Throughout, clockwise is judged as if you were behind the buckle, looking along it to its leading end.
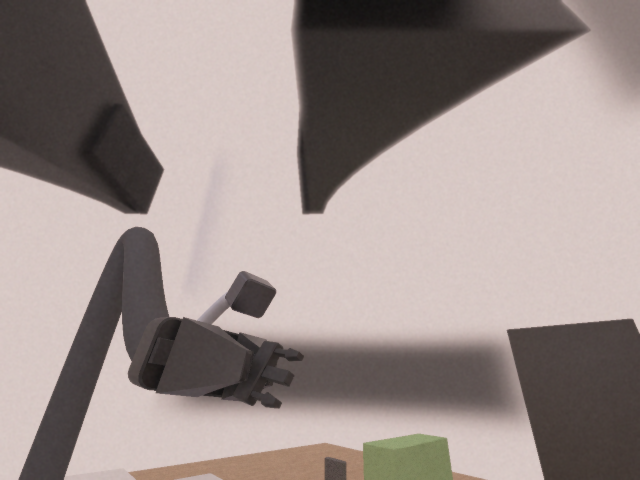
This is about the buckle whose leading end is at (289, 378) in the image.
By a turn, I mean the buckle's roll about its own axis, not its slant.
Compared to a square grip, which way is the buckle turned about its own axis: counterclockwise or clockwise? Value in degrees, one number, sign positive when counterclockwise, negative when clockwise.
20
